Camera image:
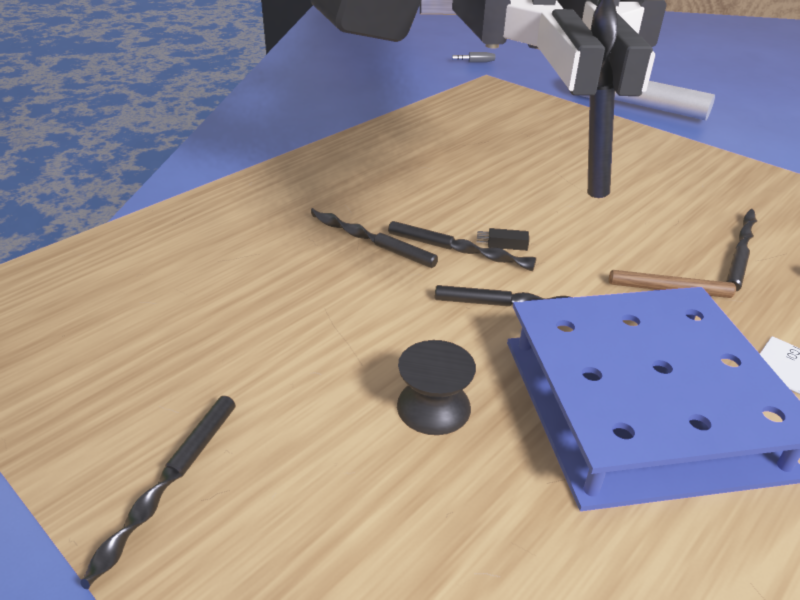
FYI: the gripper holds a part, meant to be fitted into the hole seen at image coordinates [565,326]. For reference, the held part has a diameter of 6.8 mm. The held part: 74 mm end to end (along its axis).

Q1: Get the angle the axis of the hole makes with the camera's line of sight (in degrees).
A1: 52°
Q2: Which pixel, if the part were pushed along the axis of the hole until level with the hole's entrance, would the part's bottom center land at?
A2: (564, 346)
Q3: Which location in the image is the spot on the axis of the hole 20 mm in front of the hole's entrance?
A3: (575, 282)
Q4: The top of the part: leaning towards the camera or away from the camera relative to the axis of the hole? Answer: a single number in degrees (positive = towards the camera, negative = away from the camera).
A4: -1
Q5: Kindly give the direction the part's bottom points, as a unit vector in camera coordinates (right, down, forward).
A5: [0.13, 0.83, 0.54]
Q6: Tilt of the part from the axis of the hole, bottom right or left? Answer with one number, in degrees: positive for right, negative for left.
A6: 10
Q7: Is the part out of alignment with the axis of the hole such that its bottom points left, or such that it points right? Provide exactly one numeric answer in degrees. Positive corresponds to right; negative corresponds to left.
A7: 10
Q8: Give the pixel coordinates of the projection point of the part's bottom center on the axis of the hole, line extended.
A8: (598, 177)
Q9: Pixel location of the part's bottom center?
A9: (598, 194)
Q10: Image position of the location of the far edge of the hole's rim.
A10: (566, 320)
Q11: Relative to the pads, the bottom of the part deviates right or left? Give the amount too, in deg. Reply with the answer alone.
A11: Right, 8°
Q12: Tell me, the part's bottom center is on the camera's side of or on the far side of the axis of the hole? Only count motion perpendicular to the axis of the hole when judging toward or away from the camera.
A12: Camera's side
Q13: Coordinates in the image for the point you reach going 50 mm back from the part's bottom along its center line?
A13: (604, 20)
